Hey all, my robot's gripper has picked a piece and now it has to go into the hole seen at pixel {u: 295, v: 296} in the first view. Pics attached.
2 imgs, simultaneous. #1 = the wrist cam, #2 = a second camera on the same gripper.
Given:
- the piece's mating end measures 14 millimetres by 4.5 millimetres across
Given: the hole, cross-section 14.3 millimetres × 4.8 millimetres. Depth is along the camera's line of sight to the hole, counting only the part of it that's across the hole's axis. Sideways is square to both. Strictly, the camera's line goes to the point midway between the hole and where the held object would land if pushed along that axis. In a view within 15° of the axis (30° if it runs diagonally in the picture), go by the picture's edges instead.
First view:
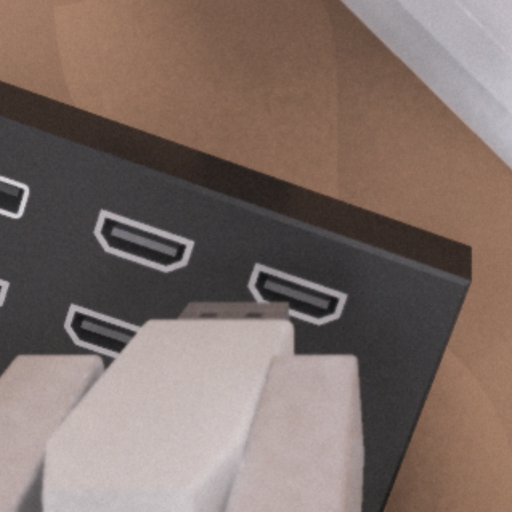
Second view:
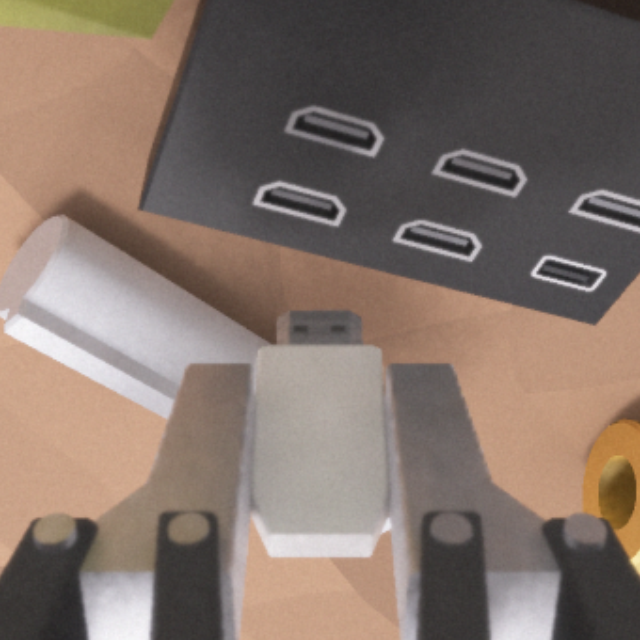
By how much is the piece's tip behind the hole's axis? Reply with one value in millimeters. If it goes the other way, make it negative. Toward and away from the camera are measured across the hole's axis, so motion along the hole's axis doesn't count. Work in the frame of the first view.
-4.6
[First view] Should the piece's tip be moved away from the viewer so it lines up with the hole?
Yes
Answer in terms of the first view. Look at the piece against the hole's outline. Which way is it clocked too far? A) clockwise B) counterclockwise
B
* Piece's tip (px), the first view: x=240, y=316
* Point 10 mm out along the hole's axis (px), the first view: x=281, y=325
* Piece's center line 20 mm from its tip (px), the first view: x=192, y=396
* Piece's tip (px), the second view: x=319, y=318
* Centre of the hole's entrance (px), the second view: x=301, y=202
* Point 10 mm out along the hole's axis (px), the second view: x=301, y=242
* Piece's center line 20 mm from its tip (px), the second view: x=319, y=420
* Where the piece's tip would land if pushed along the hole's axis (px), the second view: x=319, y=230
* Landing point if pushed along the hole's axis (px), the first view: x=276, y=257
